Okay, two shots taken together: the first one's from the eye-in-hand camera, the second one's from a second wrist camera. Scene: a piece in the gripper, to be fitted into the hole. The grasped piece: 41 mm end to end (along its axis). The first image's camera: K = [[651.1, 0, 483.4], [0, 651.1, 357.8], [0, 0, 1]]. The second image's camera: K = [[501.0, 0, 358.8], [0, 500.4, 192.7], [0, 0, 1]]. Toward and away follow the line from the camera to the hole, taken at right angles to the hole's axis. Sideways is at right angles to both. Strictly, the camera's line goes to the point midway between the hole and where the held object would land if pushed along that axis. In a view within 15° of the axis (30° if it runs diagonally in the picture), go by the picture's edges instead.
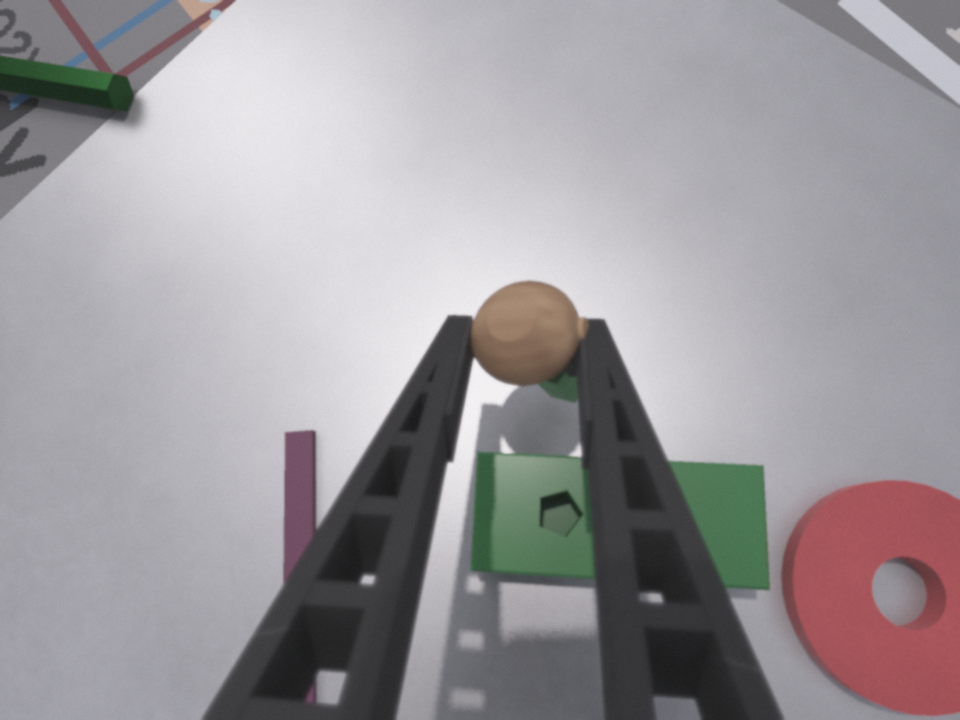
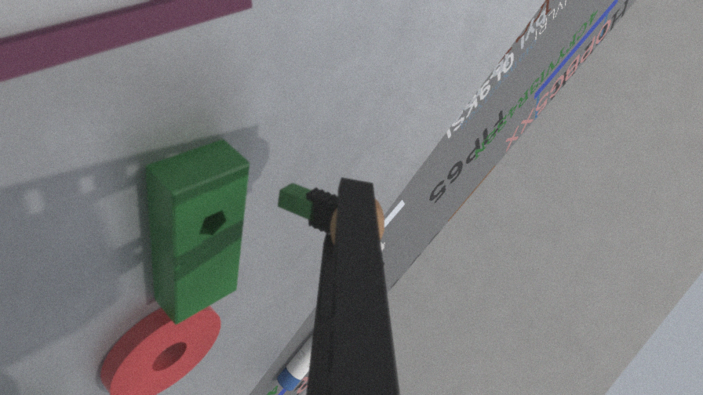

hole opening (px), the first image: [559, 512]
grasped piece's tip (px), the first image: [569, 383]
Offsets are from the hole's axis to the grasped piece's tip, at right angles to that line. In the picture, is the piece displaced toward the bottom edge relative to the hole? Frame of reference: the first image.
No
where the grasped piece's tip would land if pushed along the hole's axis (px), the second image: [283, 193]
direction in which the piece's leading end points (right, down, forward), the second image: [-0.80, -0.29, 0.53]
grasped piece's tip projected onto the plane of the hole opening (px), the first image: [568, 385]
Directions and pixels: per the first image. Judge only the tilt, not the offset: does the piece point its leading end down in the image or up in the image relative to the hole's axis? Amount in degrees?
6° down
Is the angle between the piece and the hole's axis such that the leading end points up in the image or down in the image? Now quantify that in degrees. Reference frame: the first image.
6° down
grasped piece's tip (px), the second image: [286, 196]
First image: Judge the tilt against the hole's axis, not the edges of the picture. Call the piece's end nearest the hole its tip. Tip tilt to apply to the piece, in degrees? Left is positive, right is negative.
+17°
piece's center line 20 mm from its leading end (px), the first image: [544, 355]
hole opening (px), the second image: [213, 223]
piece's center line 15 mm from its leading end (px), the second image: [317, 208]
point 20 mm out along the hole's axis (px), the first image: [561, 510]
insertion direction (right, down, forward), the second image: [-0.70, -0.57, 0.42]
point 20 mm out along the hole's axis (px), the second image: [250, 262]
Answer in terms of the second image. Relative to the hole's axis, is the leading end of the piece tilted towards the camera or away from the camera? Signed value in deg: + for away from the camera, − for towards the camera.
+12
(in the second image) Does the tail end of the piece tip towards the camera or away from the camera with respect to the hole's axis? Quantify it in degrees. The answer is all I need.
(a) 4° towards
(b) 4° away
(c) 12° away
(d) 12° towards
d
